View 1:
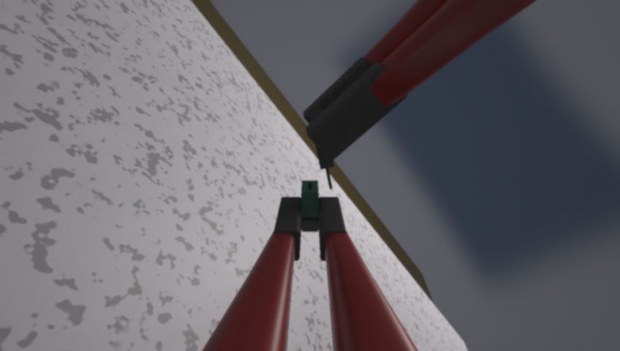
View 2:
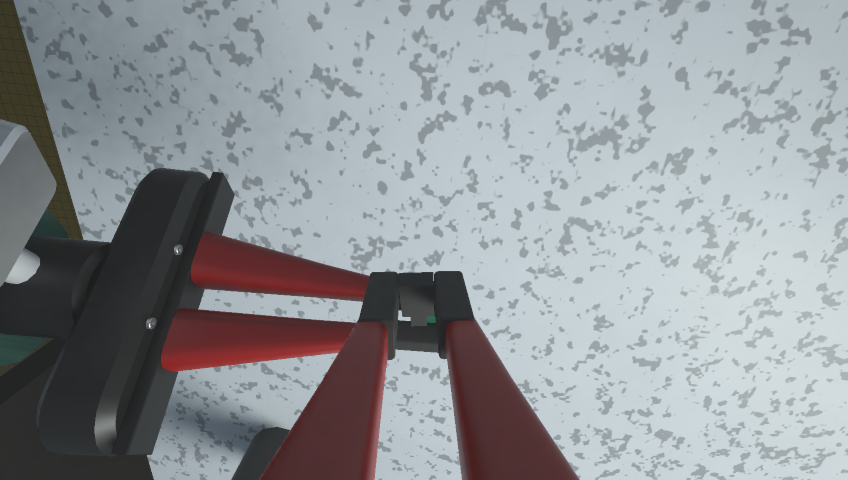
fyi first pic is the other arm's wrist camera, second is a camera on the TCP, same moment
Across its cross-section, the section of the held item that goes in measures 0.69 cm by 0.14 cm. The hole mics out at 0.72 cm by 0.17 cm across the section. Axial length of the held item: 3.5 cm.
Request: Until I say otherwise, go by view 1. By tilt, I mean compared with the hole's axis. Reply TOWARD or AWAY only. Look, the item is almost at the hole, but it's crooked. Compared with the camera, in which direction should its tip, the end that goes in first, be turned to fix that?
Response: TOWARD
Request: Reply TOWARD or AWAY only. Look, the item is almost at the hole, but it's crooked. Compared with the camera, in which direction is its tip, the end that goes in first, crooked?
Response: AWAY
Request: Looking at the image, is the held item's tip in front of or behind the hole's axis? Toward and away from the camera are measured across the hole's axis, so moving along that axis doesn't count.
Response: In front
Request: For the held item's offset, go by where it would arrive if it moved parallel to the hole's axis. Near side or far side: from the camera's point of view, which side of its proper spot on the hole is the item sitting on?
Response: Near side
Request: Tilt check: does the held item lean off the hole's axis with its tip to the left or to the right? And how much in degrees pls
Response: Right, 11.4°
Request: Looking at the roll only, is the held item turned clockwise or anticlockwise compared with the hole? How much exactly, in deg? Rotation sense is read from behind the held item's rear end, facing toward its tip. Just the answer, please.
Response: Anticlockwise, 3.8°
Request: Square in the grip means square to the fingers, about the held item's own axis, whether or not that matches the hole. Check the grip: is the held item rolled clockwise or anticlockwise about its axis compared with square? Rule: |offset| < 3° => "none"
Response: none
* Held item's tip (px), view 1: (330, 185)
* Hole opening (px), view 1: (310, 186)
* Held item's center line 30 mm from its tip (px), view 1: (318, 125)
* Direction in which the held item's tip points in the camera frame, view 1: [0.20, 0.86, 0.46]
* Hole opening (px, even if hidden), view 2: (438, 308)
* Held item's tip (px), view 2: (419, 324)
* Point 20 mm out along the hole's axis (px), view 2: (440, 292)
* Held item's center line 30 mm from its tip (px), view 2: (416, 287)
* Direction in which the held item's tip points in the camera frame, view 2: [0.02, 0.64, 0.77]
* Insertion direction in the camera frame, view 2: [-0.01, 0.47, 0.88]
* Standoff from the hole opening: 5 mm
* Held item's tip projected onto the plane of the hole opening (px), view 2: (419, 327)
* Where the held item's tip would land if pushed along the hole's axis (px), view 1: (330, 194)
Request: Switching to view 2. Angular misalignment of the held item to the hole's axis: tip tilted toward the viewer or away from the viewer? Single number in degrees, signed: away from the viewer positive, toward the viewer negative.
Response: -11.4
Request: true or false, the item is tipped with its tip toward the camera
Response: true
